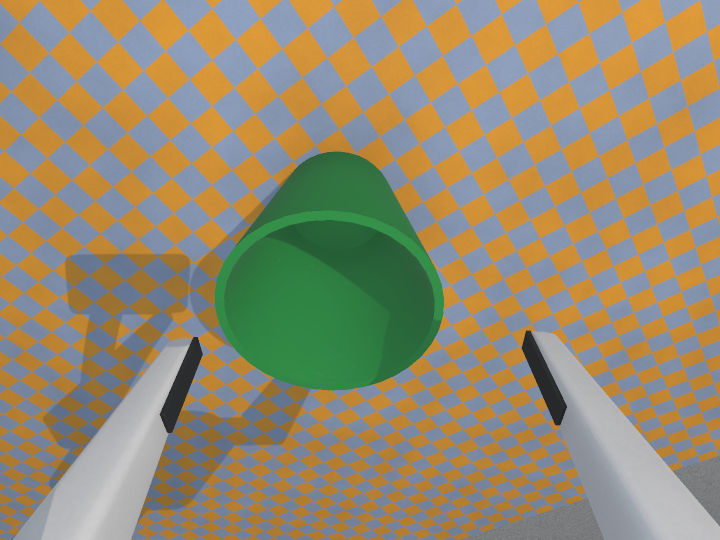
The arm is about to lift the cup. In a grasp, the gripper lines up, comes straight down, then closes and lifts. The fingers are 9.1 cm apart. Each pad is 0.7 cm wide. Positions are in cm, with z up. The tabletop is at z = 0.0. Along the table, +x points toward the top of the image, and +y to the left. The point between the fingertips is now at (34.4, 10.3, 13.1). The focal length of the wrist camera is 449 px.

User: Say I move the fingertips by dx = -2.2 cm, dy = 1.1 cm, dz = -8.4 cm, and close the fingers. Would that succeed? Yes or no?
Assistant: Yes

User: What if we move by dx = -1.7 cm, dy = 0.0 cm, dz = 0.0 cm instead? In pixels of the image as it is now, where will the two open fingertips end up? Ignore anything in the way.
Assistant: (211, 386) and (512, 380)

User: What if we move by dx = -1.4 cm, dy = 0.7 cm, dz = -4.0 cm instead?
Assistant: (220, 297) and (464, 293)

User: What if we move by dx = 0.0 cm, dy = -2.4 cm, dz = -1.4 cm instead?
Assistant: (292, 312) and (587, 307)

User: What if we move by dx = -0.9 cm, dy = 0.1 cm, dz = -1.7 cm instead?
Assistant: (216, 329) and (497, 323)

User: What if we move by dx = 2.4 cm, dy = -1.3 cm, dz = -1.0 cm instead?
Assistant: (240, 255) and (577, 249)

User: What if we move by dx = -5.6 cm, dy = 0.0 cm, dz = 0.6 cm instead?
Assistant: (228, 478) and (495, 473)

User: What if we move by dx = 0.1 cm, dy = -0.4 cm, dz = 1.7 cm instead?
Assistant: (195, 391) and (559, 384)

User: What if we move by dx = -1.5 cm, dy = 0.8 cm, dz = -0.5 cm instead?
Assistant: (191, 370) and (483, 364)
